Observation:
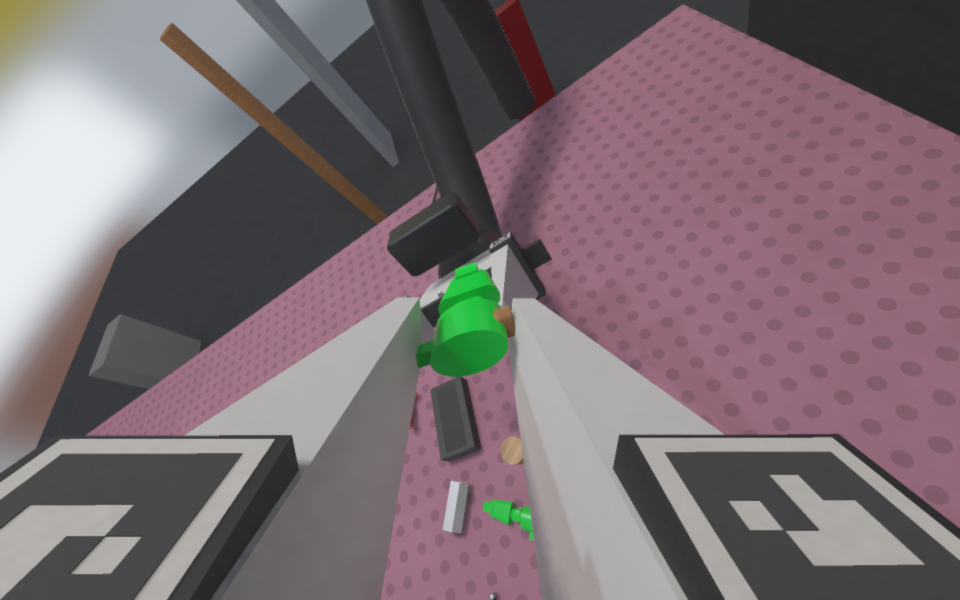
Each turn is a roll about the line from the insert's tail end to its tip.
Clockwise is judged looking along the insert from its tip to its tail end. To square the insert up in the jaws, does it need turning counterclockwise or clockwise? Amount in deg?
21 degrees counterclockwise
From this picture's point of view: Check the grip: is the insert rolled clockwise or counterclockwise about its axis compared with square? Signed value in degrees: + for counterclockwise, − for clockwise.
21
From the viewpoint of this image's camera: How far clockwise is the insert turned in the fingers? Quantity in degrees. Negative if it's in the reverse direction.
-21
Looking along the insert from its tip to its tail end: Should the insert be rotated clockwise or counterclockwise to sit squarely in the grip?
counterclockwise
